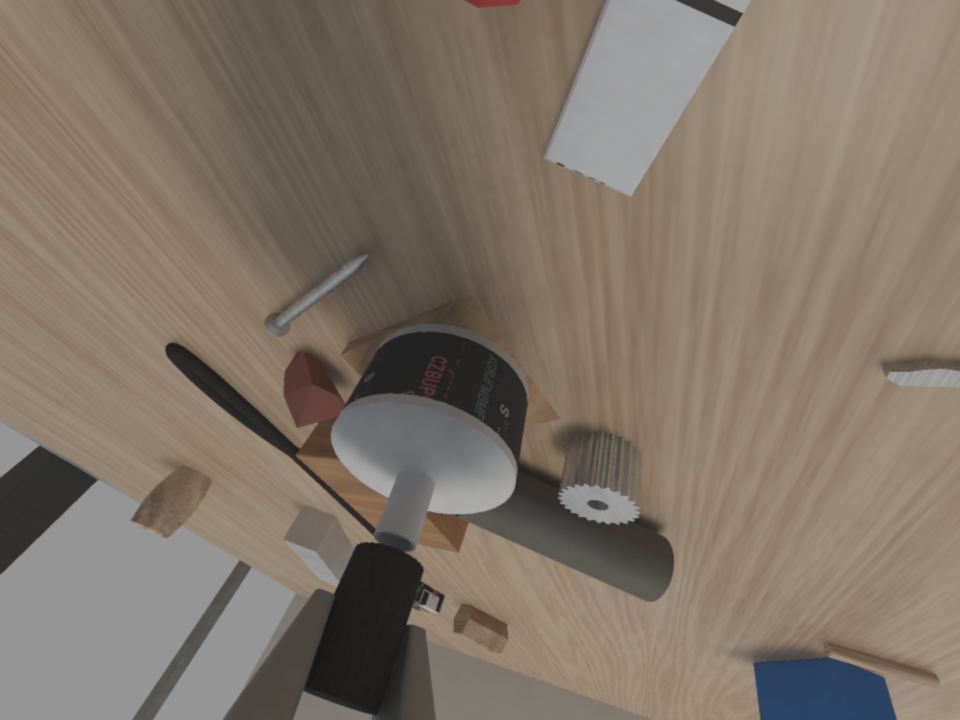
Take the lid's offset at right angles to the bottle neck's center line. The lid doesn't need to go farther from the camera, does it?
Yes, it does.

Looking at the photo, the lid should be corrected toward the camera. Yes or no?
No

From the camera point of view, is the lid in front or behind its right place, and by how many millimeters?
In front, 1.5 mm

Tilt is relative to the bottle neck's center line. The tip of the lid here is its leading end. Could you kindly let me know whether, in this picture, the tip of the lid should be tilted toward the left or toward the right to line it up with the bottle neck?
The tip should be tilted toward the left.

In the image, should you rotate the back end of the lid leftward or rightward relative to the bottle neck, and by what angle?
Rightward, 2°
